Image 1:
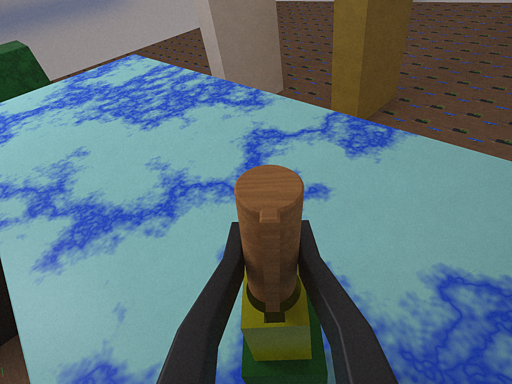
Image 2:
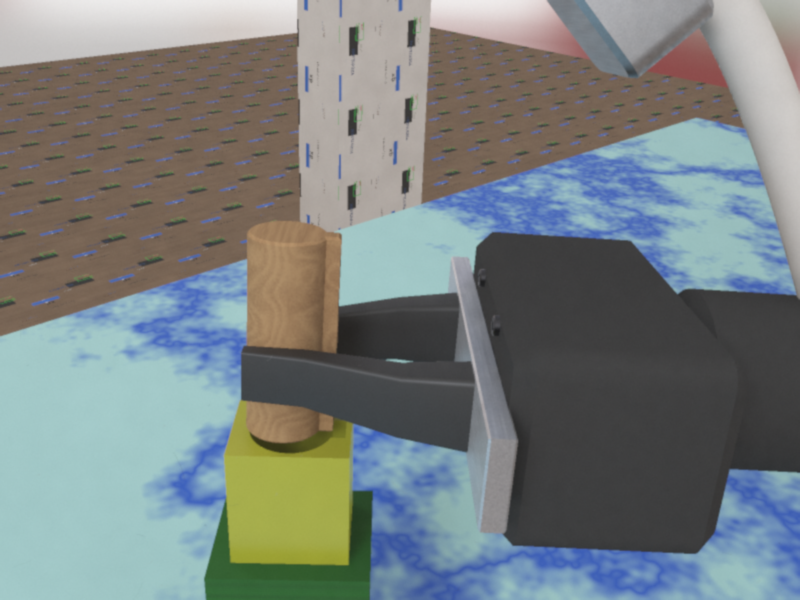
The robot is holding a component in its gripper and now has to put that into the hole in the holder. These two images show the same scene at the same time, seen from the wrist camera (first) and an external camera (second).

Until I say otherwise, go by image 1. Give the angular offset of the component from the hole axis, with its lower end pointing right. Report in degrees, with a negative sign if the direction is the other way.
-5

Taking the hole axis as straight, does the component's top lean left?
no

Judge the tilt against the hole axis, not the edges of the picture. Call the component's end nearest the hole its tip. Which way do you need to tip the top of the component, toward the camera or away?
away

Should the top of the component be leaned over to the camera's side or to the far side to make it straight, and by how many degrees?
To the far side, 3 degrees.

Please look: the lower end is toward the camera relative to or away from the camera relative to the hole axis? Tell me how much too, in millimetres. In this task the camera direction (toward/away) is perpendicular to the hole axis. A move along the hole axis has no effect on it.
away, 2.2 mm

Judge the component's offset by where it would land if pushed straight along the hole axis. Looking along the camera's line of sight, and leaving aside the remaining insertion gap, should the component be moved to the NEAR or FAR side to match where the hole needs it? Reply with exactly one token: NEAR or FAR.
NEAR

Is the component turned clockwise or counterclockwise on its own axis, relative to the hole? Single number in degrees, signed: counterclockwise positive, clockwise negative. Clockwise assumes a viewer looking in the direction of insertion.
0
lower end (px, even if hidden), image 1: (271, 281)
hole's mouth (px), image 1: (273, 287)
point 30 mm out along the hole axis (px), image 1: (264, 242)
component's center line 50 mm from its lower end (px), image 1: (269, 197)
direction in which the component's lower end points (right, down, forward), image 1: [0.05, 0.72, 0.70]
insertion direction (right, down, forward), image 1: [0.15, 0.73, 0.66]
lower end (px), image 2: (283, 425)
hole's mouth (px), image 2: (292, 427)
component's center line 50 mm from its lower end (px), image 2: (287, 250)
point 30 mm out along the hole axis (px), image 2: (289, 331)
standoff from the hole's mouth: 1.1 mm
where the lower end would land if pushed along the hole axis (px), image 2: (284, 428)
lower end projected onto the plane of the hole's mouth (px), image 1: (272, 282)

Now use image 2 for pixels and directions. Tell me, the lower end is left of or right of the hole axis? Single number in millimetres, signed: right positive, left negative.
-2.2

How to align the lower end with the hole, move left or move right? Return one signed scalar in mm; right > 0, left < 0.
2.2
